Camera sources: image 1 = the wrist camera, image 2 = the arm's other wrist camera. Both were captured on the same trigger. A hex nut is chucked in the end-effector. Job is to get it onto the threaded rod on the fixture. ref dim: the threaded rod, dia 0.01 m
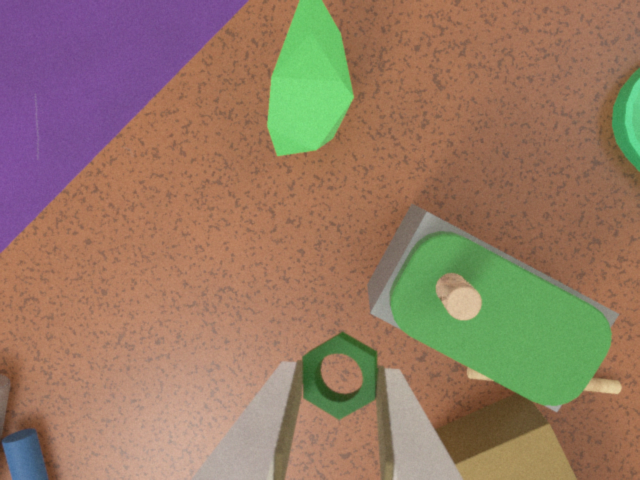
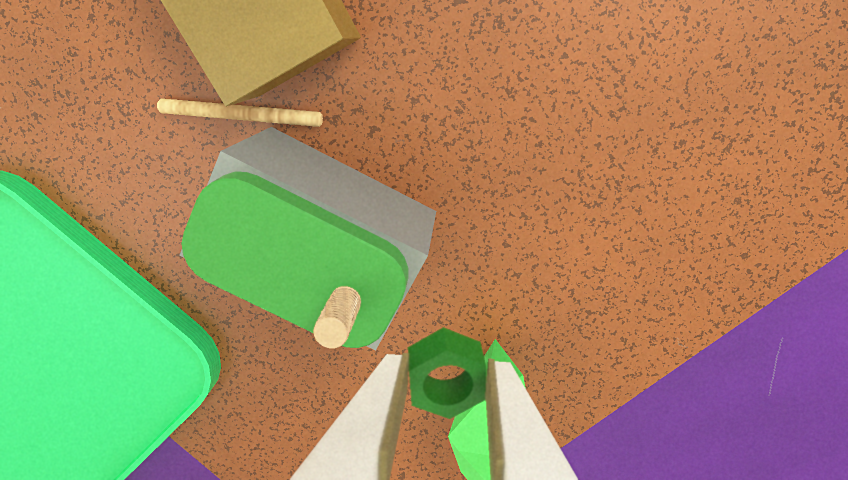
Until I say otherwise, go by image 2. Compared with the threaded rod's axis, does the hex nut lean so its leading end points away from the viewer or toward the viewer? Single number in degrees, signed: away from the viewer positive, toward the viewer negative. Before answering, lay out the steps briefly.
Leading end at (444, 360)
10 mm back along its center line: (448, 390)
If it were straight, that would be at (442, 385)
The difference has a component of 4.2 px away from the viewer
At about 4.2 px/mm, that's 4.2 / 4.2 = 1.0 mm
Its rear end leans asin(1.0 / 10) = 6° that way, so its leading end points toward the viewer
=> -6
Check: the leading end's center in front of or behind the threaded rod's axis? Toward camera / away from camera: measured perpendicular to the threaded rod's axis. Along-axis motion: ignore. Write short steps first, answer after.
Image 2: leading end at (444, 360), threaded rod at (330, 333)
Image 1: leading end at (343, 370), threaded rod at (464, 303)
Let g be the gap along the axis, d the offset away from image 2's camera, and s the offset to the right in image 2
s ≈ 29.0 mm
In image 2 it looks -4.8 mm out along the axis: 0.5 g + 0.85 d - 0.14 s = -4.8
In image 1 it looks -4.8 mm out along the axis: 0.28 g - 0.53 d - 0.8 s = -4.8
Solving: g = 30.3 mm, d = -18.7 mm
=> In front
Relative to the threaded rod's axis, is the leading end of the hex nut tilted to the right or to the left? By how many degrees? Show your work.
Leading end at (444, 360)
10 mm back along its center line: (448, 390)
If it were straight, that would be at (442, 385)
The difference has a component of 7.5 px to the right
At about 4.81 px/mm, that's 7.5 / 4.81 = 1.6 mm
Its rear end leans asin(1.6 / 10) = 9° that way, so its leading end points to the left
=> Left, 9 degrees
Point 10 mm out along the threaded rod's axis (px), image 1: (471, 312)
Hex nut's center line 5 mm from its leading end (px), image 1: (340, 374)
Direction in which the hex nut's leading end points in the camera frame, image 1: [0.18, 0.00, 0.98]
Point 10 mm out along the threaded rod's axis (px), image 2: (322, 351)
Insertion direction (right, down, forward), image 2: [0.07, -0.32, 0.94]
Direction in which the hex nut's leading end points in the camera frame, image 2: [-0.05, -0.45, 0.89]
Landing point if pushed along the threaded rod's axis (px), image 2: (449, 304)
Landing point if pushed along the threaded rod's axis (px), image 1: (345, 335)
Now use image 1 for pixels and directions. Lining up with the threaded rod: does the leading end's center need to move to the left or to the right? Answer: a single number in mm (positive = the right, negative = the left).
34.3
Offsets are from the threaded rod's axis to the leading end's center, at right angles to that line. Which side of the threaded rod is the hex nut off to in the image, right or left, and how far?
Left, 34.3 mm
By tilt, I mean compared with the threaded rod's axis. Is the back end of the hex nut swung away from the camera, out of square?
No
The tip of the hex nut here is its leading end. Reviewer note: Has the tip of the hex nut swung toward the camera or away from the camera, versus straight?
The tip has swung 10° away from the camera.
